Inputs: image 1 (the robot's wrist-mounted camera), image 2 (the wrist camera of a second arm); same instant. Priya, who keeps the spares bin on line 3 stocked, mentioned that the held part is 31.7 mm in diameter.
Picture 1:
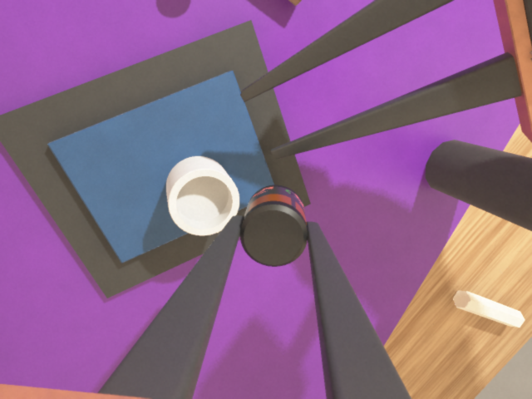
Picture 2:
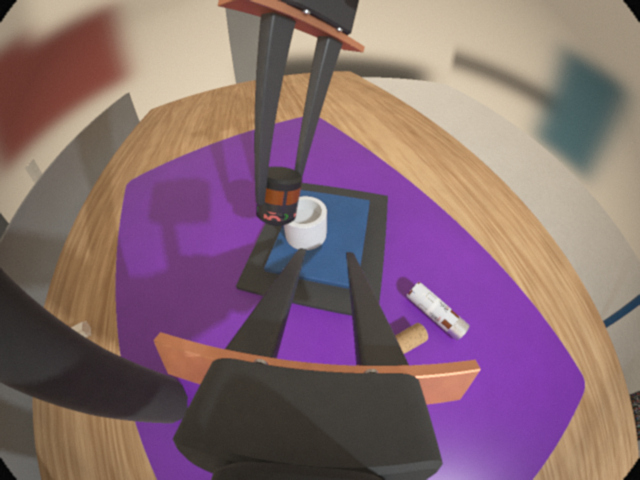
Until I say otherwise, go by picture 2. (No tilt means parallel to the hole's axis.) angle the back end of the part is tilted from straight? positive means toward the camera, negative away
-13.7°
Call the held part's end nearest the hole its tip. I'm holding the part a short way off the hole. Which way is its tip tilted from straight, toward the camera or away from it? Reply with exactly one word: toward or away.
toward
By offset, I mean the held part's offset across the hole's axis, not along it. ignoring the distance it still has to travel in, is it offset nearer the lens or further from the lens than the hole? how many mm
nearer the lens, 26 mm
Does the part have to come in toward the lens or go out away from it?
out
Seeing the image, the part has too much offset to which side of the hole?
The left
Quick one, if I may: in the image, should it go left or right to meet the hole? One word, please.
right
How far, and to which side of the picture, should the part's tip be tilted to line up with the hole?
14.3° to the right
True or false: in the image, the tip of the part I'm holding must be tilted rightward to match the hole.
True
